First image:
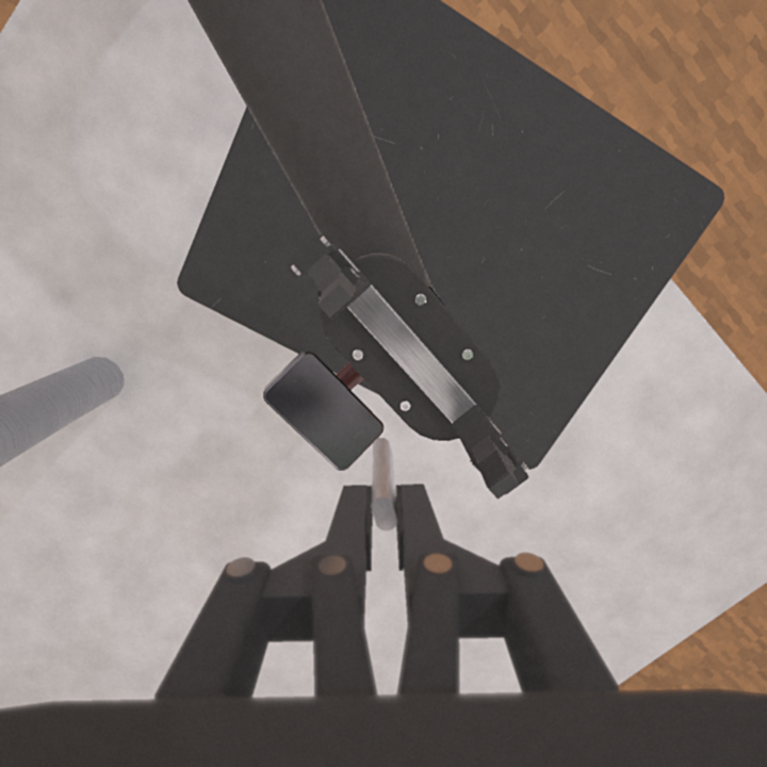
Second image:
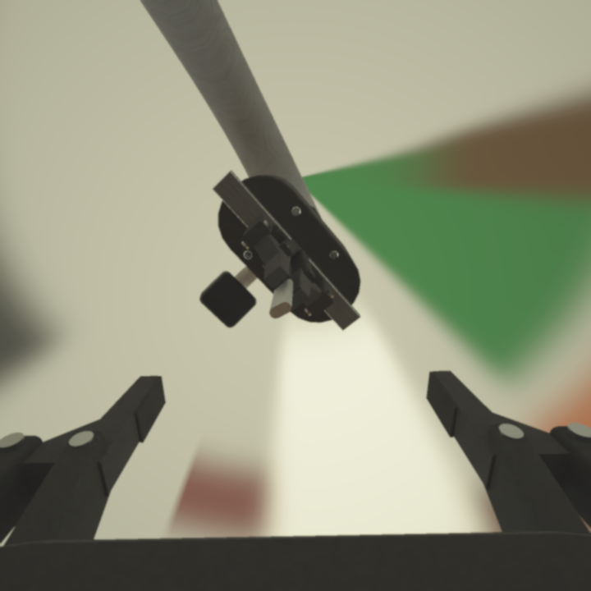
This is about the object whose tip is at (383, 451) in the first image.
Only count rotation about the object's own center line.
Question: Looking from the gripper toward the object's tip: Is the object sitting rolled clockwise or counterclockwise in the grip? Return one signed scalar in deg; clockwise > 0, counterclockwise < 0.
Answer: -12
